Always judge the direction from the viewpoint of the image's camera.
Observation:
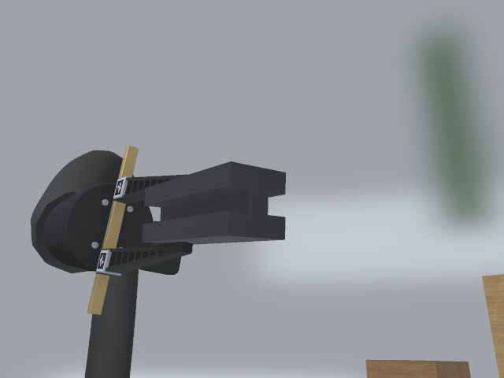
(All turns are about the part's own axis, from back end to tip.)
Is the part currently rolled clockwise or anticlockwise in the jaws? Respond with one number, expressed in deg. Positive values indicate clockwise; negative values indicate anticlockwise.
-9
